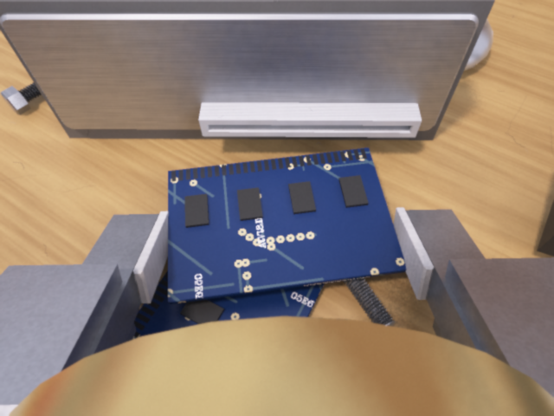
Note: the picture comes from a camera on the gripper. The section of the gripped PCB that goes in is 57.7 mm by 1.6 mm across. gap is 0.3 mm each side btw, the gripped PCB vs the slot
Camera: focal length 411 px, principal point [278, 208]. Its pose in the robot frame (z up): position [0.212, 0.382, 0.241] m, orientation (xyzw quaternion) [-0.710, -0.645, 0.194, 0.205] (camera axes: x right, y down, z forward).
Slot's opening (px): [309, 128]
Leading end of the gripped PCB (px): [269, 160]
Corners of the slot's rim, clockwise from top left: [209, 125], [410, 126], [408, 131], [210, 130]
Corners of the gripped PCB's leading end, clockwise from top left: [170, 170], [365, 147], [364, 150], [172, 173]
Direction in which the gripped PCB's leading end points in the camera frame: [-0.14, -0.85, 0.51]
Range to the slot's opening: 12.1 cm
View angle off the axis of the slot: 46°
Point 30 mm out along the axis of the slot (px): [311, 217]
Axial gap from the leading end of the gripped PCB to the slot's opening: 8.4 mm
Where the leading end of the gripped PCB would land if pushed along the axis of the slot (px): [270, 138]

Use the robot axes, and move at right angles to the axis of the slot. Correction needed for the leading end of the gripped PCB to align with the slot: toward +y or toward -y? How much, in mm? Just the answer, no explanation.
11.2 mm +y

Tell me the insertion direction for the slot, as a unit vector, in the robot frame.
[-0.99, 0.11, 0.00]

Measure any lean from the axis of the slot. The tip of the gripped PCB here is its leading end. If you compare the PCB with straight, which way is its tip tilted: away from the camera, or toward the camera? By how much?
Toward the camera, 2 degrees

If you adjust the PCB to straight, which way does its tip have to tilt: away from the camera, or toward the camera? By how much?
Away from the camera, 2 degrees

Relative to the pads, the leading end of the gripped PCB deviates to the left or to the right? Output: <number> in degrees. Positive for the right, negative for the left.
-7

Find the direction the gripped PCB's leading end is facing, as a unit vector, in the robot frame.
[-1.00, -0.04, 0.04]

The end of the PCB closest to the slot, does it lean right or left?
It leans left.

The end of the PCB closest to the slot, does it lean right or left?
It leans left.

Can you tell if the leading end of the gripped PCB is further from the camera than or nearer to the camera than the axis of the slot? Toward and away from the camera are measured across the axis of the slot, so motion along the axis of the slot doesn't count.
Further

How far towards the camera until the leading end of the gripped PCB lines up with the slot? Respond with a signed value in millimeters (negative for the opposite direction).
4.0

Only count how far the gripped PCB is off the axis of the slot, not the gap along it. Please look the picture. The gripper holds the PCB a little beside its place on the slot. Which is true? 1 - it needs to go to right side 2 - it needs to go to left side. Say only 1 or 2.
1

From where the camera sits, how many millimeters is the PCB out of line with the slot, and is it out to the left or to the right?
11.3 mm, to the left
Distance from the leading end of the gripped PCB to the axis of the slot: 12.0 mm
